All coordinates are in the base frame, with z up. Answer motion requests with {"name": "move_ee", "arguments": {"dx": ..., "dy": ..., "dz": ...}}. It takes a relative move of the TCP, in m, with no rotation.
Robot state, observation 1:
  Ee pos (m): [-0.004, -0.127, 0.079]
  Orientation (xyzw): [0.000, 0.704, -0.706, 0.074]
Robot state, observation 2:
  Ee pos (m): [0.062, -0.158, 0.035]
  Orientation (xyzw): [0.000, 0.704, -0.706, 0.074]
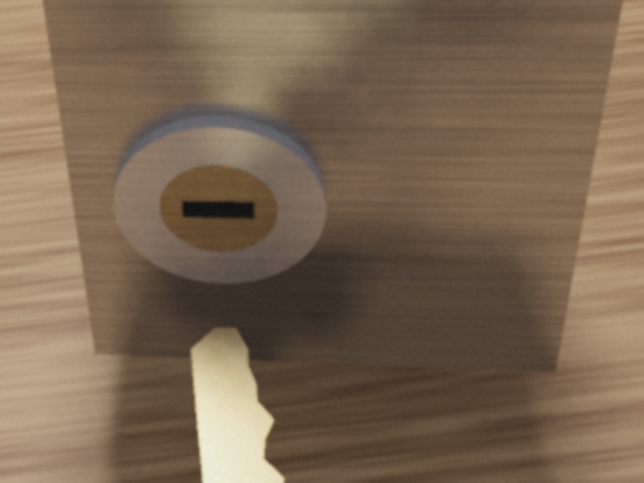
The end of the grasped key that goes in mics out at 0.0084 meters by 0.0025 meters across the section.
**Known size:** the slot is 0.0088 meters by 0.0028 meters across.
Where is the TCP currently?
[0.062, -0.158, 0.035]
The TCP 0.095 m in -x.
{"name": "move_ee", "arguments": {"dx": -0.095, "dy": 0.000, "dz": 0.000}}
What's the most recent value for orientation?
[0.000, 0.704, -0.706, 0.074]
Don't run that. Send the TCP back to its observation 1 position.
{"name": "move_ee", "arguments": {"dx": -0.066, "dy": 0.031, "dz": 0.044}}
